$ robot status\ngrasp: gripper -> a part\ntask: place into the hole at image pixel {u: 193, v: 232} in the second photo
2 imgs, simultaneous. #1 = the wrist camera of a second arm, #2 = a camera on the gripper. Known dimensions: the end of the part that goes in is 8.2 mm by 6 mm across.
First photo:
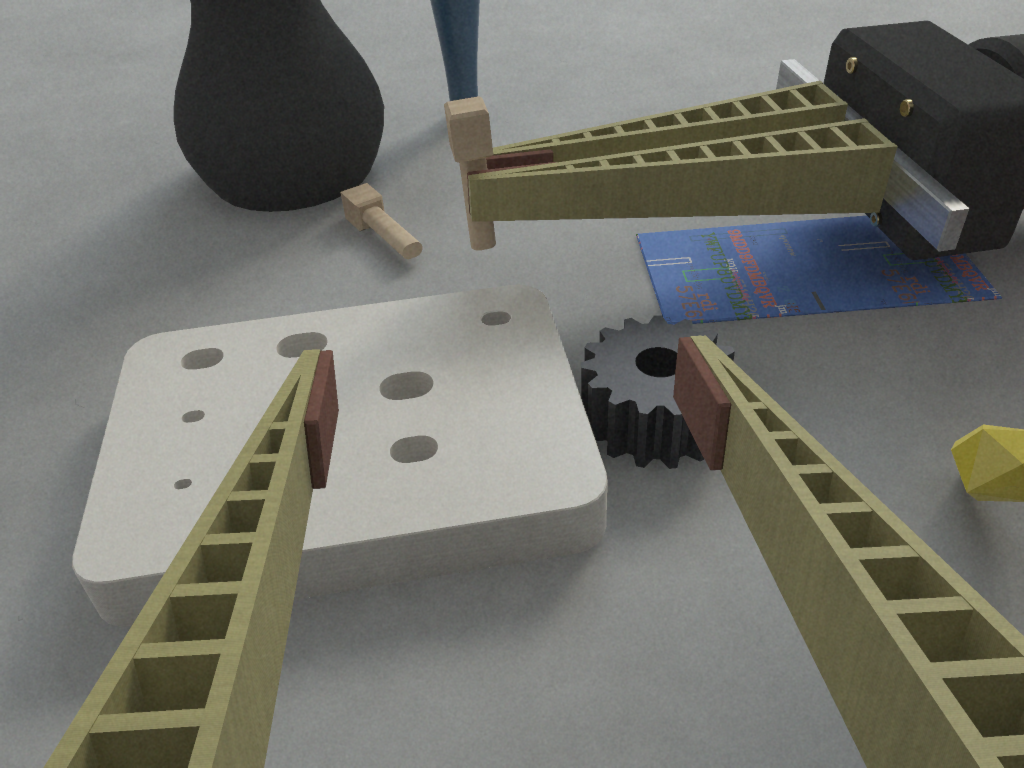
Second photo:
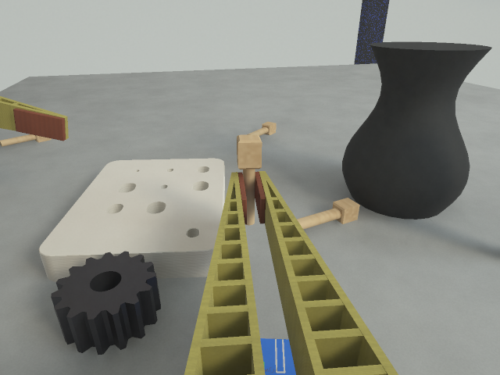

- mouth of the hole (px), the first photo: x=496, y=317
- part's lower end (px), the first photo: x=483, y=244
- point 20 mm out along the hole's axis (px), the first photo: x=491, y=261
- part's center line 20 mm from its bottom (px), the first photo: x=476, y=189
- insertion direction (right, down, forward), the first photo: [0.05, 0.76, 0.65]
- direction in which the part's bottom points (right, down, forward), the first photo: [0.09, 0.75, 0.65]
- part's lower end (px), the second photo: x=248, y=221
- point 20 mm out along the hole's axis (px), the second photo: x=190, y=200
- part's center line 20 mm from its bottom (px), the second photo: x=248, y=187
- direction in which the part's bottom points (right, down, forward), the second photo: [0.00, 0.91, 0.41]
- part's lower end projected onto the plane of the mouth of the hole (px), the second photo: x=248, y=231
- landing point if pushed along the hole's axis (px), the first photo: x=484, y=262

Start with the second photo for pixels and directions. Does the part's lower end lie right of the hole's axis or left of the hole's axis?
right

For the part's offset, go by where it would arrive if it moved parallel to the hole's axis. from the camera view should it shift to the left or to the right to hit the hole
to the left

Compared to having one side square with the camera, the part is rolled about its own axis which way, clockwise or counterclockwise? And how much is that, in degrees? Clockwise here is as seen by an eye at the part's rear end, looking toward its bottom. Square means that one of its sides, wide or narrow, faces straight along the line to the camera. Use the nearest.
Unclear from this view: somewhere between 1° clockwise and 27° counterclockwise. A closer look or another angle would help.

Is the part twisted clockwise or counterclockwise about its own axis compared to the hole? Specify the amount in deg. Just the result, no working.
2° counterclockwise

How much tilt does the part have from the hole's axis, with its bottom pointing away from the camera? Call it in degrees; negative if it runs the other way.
-2

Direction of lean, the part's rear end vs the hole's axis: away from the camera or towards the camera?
away

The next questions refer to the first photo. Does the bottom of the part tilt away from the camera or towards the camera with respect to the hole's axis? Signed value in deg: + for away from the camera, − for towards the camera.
0
